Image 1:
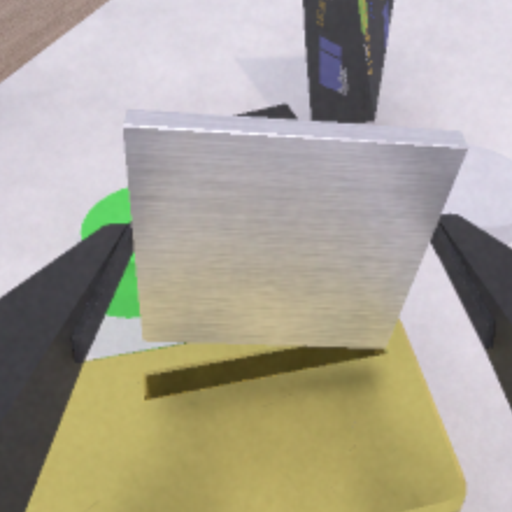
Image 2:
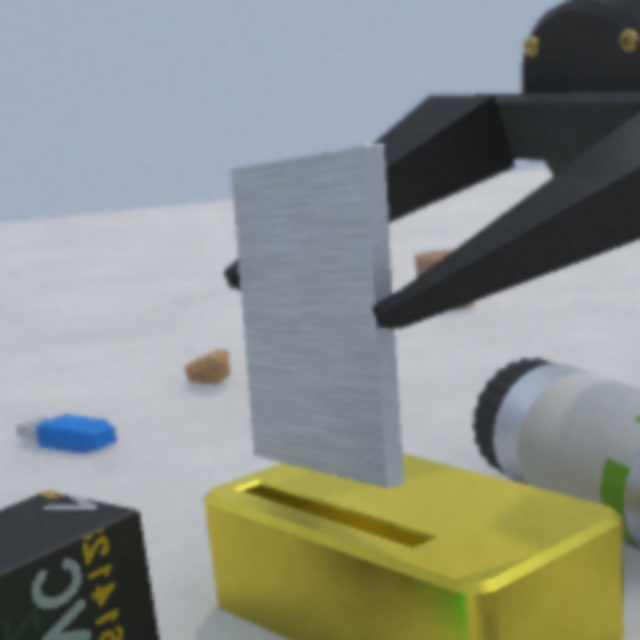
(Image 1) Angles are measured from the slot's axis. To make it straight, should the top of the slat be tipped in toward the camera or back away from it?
It should be tipped 6.0 degrees back away from the camera.
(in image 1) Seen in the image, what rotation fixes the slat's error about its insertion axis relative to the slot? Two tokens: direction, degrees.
anticlockwise 9.4
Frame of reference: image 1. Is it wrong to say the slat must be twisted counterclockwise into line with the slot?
No
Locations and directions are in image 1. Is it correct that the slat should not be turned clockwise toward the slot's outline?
Yes
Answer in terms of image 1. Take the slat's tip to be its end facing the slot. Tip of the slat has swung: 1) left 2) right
1
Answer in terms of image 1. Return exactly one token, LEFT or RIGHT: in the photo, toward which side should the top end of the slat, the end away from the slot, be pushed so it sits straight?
LEFT
